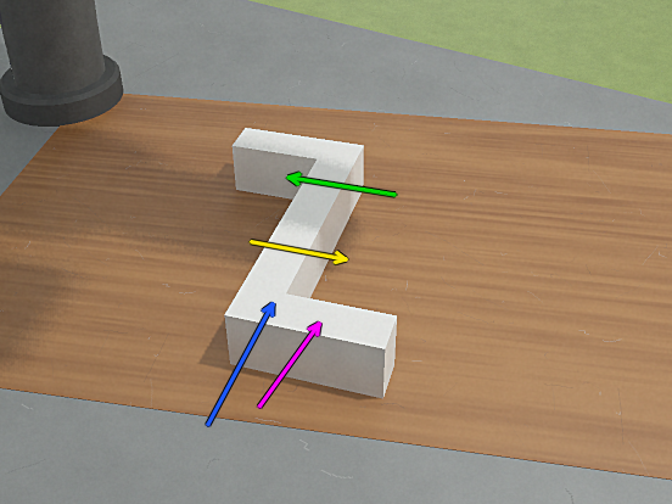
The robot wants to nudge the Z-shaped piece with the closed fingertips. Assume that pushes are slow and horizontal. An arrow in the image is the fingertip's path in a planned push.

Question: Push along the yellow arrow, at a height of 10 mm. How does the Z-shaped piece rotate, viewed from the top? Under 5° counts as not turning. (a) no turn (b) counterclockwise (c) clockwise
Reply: a
